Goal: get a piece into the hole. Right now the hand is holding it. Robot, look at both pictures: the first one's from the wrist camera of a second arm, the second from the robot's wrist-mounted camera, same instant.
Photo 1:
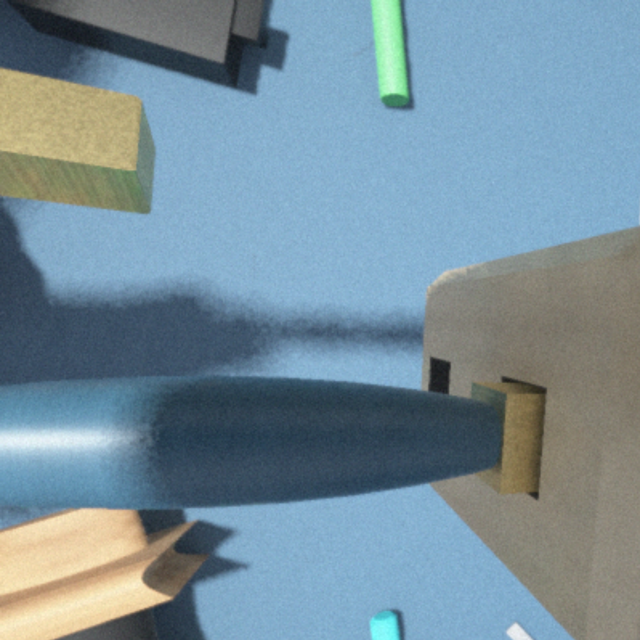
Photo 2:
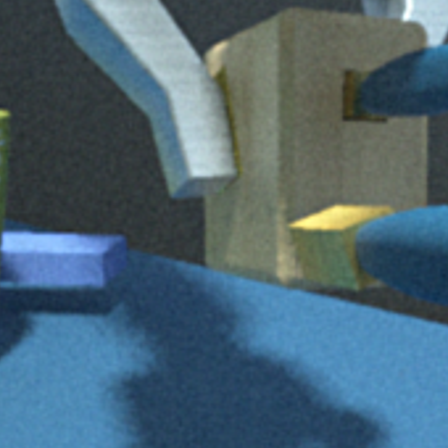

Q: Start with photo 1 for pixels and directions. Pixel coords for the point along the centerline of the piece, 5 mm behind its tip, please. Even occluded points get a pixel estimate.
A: [83, 148]
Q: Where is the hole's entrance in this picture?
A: [437, 394]
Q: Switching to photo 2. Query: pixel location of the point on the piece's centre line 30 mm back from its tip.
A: [433, 254]
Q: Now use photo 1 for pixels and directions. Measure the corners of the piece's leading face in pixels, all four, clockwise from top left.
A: [141, 97], [156, 148], [151, 215], [135, 171]
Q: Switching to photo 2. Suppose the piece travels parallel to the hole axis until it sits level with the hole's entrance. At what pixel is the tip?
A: [245, 234]
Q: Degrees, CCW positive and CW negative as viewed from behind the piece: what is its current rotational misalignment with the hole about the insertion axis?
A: 20°
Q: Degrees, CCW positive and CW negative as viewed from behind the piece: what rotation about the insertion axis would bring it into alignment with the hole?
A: -20°
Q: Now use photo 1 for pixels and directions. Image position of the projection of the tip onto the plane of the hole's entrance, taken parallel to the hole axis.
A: [447, 208]
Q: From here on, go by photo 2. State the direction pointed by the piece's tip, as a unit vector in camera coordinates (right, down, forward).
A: [-0.43, -0.06, 0.90]
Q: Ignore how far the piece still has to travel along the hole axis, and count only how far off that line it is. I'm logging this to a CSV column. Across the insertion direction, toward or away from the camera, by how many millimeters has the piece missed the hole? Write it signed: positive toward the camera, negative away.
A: 22.5
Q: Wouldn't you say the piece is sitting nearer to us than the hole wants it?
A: Yes
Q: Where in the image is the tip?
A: [319, 242]
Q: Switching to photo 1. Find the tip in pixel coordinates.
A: [146, 158]
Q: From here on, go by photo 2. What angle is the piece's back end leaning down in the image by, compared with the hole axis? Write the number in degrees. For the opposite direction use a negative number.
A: 0
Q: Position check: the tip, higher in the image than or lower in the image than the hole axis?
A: Lower
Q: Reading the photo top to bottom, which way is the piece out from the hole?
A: Toward the bottom
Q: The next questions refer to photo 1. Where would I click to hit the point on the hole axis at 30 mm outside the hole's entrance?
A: [152, 390]
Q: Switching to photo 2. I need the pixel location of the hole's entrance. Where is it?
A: [364, 230]
